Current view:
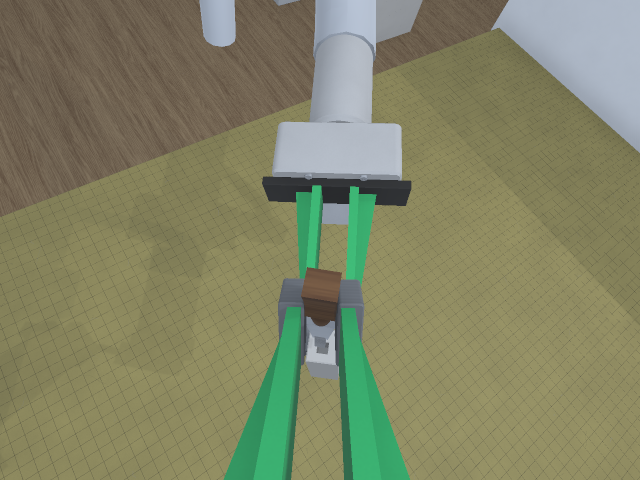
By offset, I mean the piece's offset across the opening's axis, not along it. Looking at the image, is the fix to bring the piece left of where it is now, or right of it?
The fix is to bring it right.

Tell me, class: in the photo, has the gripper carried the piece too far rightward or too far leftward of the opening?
It has carried it too far leftward.

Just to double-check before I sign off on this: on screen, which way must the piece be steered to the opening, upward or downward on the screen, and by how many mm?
Downward, 1.2 mm

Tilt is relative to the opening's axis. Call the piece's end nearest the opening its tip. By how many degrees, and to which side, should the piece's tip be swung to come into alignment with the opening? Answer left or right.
3 degrees, right

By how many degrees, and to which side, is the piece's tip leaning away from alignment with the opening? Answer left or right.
3 degrees, left
